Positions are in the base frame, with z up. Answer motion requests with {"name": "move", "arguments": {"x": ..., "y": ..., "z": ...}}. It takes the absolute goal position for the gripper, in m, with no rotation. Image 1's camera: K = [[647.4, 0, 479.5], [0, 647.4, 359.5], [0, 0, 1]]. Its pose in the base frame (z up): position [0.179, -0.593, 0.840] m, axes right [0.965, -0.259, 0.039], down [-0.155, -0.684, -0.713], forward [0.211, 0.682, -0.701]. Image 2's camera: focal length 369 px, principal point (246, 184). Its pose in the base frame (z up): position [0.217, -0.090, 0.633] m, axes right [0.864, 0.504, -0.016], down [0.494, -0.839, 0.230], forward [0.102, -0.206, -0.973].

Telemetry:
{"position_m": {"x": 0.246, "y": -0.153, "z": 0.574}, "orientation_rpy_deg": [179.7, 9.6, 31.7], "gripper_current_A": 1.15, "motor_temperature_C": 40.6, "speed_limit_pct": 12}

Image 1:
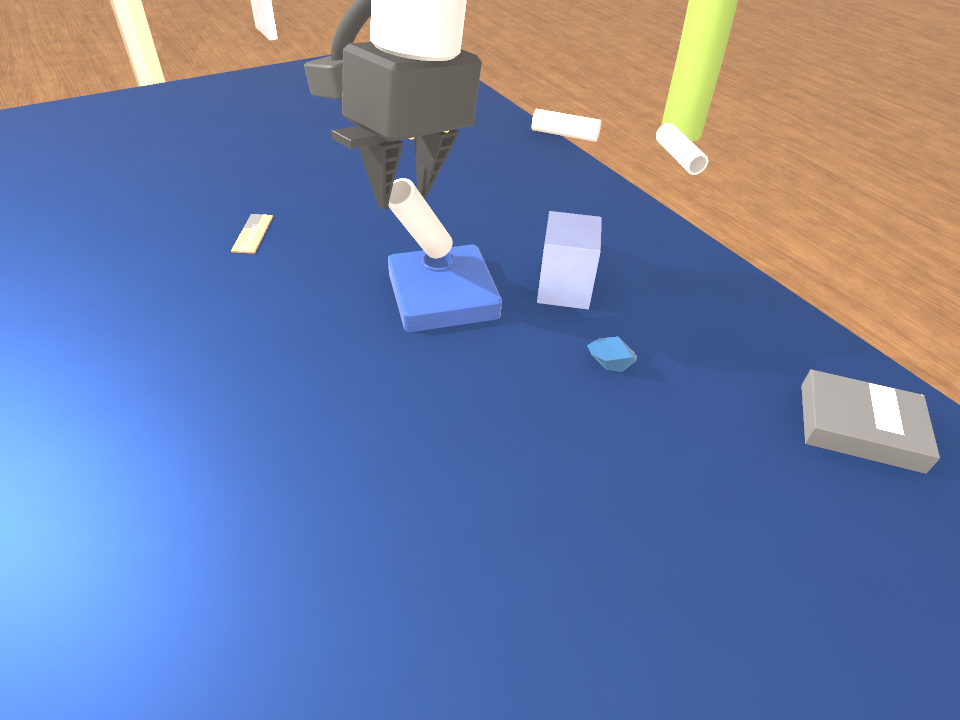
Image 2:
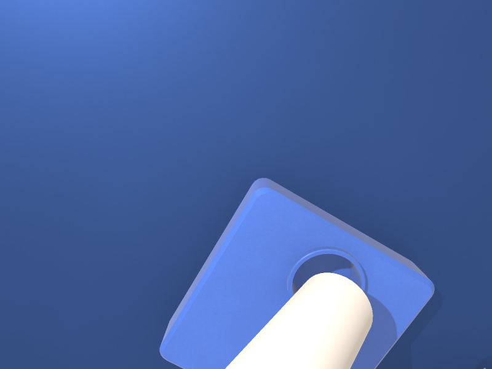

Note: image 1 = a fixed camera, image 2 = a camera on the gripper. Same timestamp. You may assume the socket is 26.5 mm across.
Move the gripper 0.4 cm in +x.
{"name": "move", "arguments": {"x": 0.250, "y": -0.153, "z": 0.574}}
